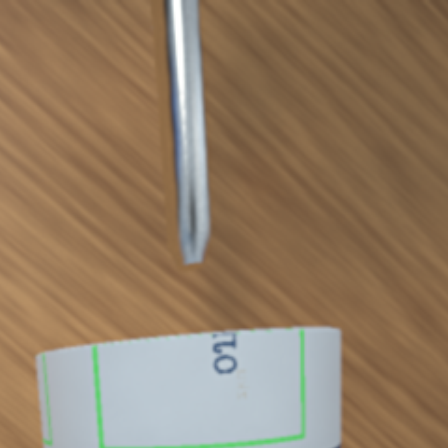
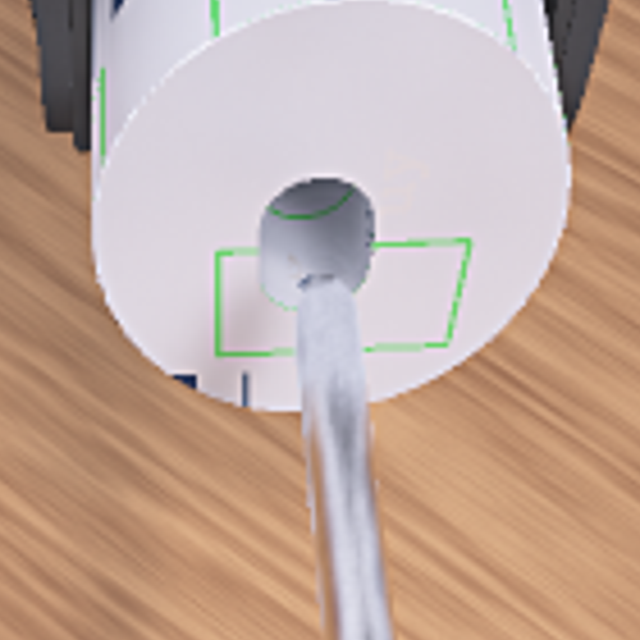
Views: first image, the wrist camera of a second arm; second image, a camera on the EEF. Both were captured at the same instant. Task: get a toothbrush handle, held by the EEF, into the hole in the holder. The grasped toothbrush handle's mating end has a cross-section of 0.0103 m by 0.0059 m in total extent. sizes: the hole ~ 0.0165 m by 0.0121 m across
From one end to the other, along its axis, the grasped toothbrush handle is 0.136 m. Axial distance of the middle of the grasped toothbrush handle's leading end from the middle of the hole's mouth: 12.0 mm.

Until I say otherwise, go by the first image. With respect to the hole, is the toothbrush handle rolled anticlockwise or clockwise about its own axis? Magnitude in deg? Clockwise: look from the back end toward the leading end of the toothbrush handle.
anticlockwise, 2 deg
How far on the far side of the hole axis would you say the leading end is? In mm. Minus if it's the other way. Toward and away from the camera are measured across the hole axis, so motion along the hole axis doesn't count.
-4.6
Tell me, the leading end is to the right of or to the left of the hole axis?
right
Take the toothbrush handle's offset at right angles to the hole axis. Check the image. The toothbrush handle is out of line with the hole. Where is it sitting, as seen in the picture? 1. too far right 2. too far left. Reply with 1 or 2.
1
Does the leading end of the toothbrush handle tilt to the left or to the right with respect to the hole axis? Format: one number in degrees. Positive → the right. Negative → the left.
1
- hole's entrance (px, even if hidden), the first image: (185, 345)
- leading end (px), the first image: (190, 267)
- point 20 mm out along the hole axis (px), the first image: (180, 223)
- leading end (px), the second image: (322, 300)
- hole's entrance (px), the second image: (315, 248)
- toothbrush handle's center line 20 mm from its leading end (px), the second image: (340, 465)
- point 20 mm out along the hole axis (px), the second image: (327, 400)
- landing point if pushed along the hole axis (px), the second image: (314, 209)
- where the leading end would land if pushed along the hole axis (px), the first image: (194, 343)
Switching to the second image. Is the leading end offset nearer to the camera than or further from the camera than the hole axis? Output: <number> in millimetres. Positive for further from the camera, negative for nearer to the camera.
-4.8
